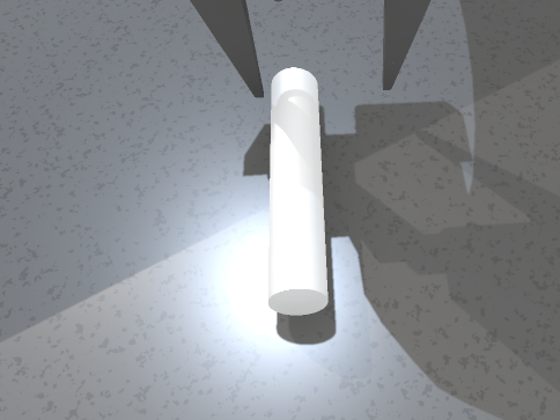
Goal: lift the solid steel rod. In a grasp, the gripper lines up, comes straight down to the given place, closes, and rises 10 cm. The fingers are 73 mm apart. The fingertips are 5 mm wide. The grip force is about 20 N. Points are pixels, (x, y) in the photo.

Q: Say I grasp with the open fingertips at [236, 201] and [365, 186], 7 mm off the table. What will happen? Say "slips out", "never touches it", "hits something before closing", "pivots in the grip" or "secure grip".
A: secure grip
